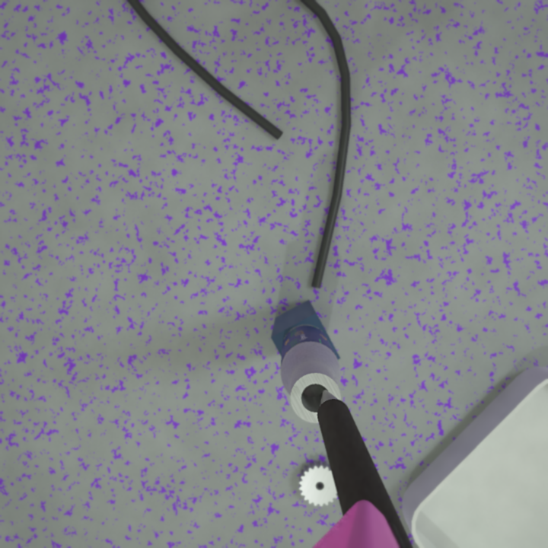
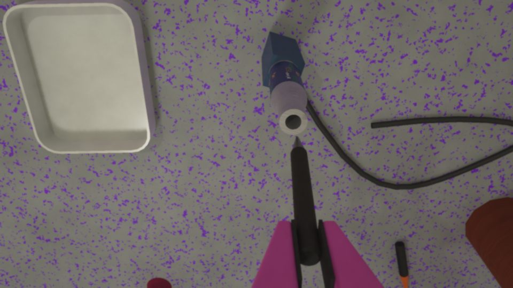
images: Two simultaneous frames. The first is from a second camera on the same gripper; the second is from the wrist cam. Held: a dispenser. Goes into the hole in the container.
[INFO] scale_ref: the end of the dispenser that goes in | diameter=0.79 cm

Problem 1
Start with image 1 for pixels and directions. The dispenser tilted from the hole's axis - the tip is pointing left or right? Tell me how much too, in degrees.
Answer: Left, 1 degree
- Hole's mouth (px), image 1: [315, 398]
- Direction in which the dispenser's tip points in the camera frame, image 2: [0.05, -0.45, 0.89]
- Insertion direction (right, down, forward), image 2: [0.00, -0.45, 0.89]
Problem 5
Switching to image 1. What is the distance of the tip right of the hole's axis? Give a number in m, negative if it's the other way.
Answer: 0.003
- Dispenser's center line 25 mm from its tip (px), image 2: [299, 159]
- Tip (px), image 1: [325, 392]
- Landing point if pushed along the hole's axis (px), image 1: [323, 384]
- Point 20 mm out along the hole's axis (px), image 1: [319, 417]
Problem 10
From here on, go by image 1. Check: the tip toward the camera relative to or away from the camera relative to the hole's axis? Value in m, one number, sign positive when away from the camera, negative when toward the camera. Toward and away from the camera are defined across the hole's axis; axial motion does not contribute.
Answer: -0.004
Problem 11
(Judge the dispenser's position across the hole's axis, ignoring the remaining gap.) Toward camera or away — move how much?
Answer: 4 mm away from the camera.
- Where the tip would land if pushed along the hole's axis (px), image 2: [295, 129]
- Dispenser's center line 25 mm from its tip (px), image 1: [336, 422]
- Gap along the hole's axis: 0.010 m
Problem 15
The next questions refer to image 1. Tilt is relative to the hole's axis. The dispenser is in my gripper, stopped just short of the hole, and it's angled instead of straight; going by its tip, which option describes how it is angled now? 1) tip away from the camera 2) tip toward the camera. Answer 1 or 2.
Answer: 2
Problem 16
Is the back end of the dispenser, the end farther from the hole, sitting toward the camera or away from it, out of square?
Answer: Away from it
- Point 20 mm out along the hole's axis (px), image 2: [296, 137]
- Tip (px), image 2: [297, 137]
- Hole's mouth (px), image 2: [293, 122]
